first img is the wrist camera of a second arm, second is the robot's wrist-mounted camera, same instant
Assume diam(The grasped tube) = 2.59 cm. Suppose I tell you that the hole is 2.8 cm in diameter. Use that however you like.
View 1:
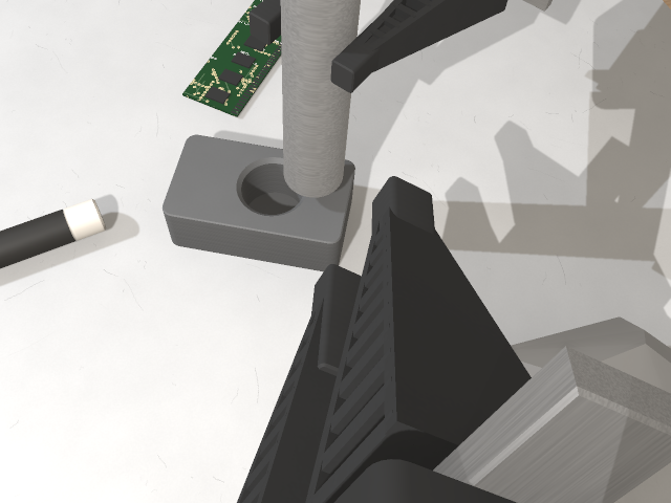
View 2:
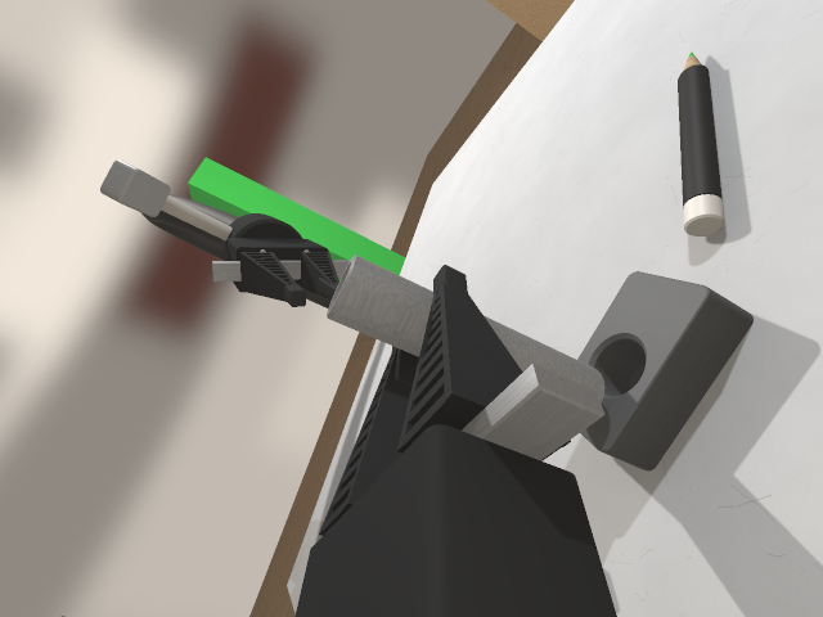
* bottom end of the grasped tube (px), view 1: (313, 173)
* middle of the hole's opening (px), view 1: (272, 186)
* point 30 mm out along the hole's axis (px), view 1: (269, 143)
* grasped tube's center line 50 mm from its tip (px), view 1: (316, 93)
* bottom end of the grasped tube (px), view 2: (580, 393)
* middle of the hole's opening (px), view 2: (614, 365)
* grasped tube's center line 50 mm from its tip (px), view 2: (487, 352)
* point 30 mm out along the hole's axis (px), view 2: (562, 339)
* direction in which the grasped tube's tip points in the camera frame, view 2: [0.88, 0.40, 0.25]
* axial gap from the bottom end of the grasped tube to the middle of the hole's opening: 10.3 mm
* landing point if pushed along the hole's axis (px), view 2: (598, 401)
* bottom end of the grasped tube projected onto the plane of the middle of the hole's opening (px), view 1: (313, 186)
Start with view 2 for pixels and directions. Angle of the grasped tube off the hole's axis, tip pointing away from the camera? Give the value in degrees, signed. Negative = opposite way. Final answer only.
0
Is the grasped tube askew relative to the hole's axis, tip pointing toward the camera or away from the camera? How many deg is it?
0°
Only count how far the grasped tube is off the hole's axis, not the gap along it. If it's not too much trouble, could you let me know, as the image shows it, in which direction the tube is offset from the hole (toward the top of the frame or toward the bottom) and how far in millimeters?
Toward the bottom of the frame, 18.1 mm
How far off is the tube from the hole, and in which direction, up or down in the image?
18.1 mm down
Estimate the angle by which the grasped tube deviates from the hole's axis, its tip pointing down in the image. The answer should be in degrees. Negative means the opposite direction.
-1
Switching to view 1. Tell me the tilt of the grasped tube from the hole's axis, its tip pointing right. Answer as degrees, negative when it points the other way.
-1
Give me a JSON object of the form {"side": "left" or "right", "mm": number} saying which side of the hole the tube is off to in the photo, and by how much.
{"side": "right", "mm": 18.1}
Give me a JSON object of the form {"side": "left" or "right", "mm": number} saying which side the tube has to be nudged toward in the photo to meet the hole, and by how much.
{"side": "left", "mm": 18.1}
